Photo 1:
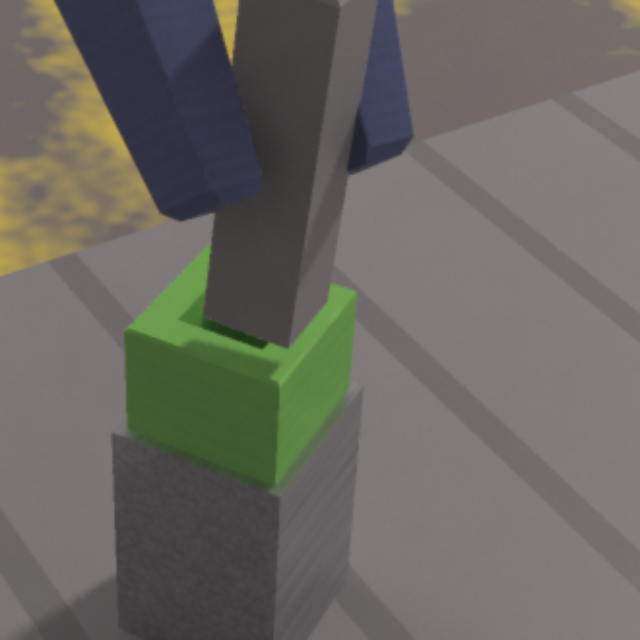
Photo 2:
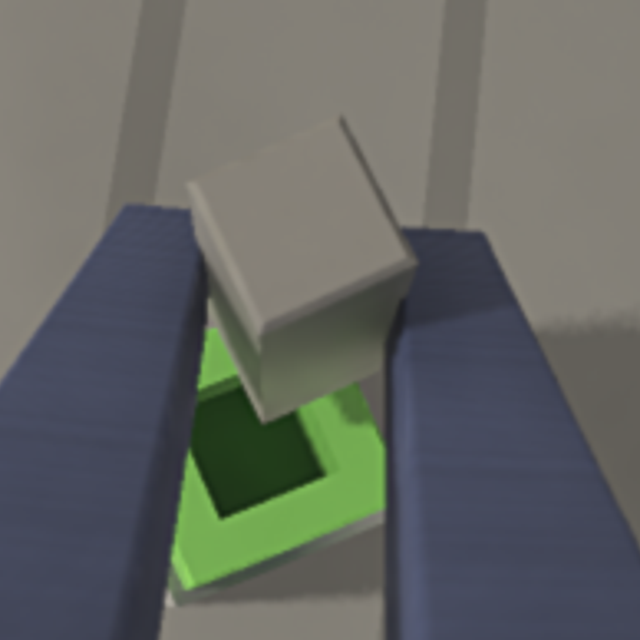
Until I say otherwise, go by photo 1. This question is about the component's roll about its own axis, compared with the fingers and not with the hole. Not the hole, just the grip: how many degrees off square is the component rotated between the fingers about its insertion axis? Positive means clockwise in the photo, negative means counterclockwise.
-29.7°
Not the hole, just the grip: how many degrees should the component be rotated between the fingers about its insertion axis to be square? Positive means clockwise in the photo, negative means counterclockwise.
29.7°
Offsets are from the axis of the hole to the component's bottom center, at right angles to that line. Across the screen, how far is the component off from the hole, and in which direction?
2.6 mm to the right
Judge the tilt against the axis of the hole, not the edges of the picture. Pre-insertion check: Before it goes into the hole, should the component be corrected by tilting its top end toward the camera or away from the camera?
Its top end should be tilted 1.8° toward the camera.
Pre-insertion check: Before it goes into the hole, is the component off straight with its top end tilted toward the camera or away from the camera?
Its top end is tilted 1.8° away from the camera.
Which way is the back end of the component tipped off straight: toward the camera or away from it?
The back end is tipped away from the camera.
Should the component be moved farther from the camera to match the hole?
Yes
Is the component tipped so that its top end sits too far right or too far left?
right
